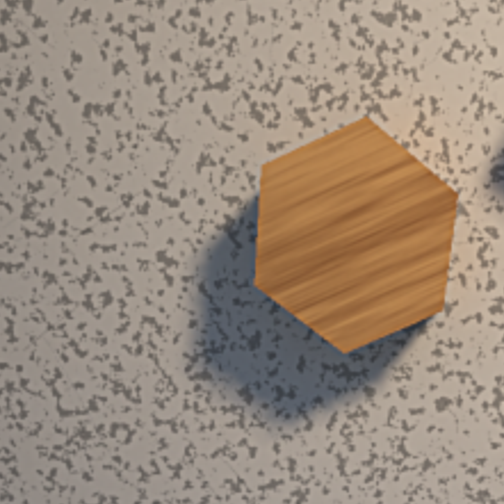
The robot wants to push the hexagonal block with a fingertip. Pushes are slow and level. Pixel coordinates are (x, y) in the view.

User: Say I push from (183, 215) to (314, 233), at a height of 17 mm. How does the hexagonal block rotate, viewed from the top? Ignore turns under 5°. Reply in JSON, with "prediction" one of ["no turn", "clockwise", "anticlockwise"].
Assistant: {"prediction": "no turn"}

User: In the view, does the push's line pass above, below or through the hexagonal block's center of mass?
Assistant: Through it

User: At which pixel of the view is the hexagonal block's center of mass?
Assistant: (357, 241)
